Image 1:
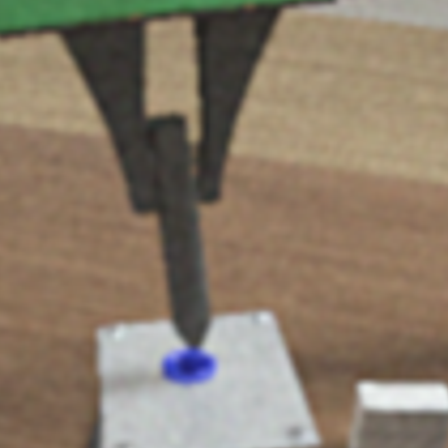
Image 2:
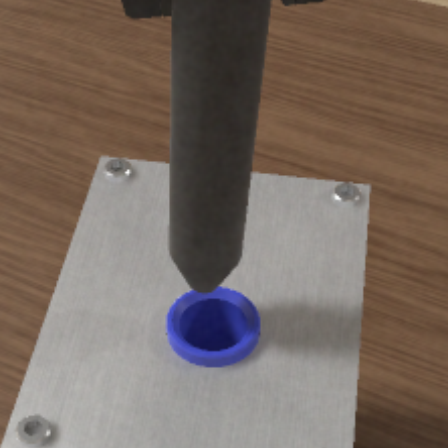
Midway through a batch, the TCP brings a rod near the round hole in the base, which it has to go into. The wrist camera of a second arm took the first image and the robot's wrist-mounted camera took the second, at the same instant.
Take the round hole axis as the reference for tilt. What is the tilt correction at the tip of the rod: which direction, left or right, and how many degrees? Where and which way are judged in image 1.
Left, 3.7°
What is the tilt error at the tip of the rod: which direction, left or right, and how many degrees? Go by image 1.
Right, 3.7°
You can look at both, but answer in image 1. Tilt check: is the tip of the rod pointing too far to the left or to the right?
right
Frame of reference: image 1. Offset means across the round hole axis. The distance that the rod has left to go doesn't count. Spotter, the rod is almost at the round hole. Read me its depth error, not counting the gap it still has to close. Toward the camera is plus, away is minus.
+2 mm
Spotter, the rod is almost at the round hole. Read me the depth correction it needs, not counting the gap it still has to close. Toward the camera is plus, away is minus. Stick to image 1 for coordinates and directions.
-2 mm
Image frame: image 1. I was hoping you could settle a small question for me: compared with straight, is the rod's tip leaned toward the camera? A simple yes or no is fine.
No
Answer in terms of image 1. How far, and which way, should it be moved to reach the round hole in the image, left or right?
2 mm left
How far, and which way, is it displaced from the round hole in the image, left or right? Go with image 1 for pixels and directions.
2 mm right
